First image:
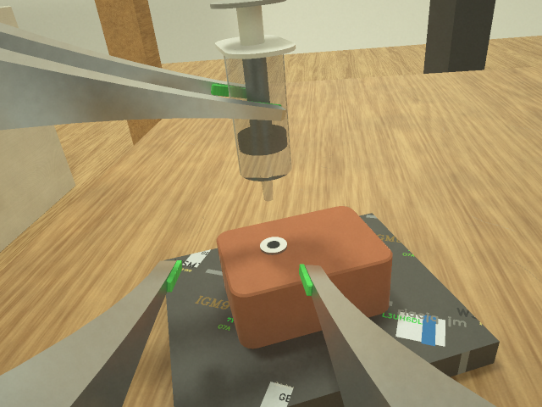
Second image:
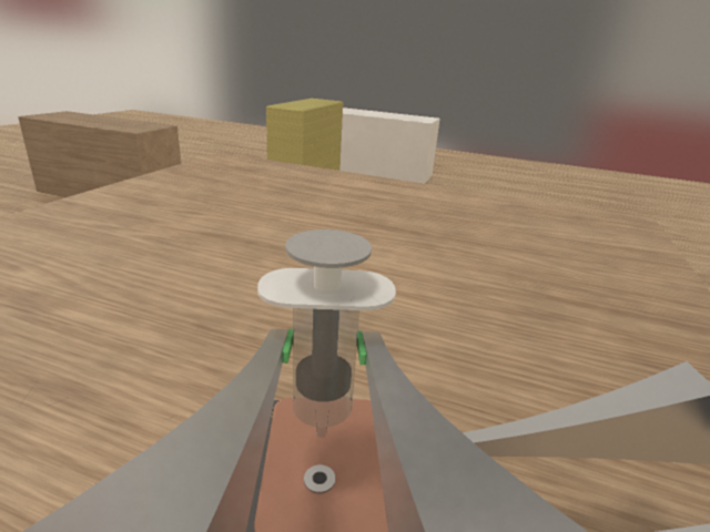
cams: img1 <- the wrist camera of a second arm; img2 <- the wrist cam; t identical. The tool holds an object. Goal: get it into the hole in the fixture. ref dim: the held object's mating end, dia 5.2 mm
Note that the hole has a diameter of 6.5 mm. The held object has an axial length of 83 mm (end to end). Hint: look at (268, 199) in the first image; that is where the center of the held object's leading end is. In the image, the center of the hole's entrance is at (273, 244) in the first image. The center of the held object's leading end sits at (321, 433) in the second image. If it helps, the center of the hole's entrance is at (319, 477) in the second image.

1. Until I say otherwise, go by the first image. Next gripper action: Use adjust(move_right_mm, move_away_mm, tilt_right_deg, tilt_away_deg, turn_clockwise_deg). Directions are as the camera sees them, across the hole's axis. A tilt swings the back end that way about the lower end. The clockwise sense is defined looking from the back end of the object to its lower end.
adjust(0.0, 0.0, 0, 0, 0)
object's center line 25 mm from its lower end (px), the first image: (263, 148)
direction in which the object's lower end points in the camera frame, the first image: [0.09, 0.87, 0.49]
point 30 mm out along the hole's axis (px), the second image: (321, 425)
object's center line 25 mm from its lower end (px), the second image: (323, 384)
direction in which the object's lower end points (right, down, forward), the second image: [-0.06, 0.90, 0.43]
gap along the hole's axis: 0.0257 m
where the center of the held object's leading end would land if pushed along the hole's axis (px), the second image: (319, 477)
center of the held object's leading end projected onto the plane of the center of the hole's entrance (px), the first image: (273, 244)
